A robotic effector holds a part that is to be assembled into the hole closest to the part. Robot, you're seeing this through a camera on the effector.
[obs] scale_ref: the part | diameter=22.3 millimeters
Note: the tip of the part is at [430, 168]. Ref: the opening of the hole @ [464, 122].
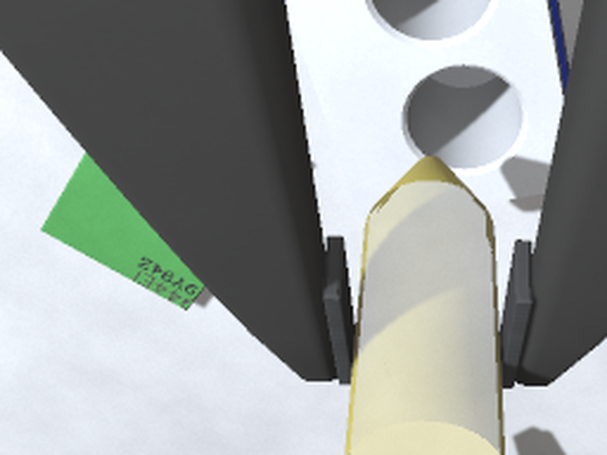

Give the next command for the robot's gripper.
Move the part 6 mm to the right and 3 mm further from the camera. Then guide it straight in.
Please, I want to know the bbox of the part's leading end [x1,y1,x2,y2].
[415, 155, 445, 181]
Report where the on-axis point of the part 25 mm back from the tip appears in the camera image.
[429, 253]
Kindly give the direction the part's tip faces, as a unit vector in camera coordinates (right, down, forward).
[0.00, -0.71, 0.70]
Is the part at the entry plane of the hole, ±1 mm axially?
No
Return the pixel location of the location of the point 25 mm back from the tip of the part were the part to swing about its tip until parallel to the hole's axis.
[429, 253]
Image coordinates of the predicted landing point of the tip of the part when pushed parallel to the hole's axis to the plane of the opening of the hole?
[432, 109]
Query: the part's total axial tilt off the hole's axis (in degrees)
0
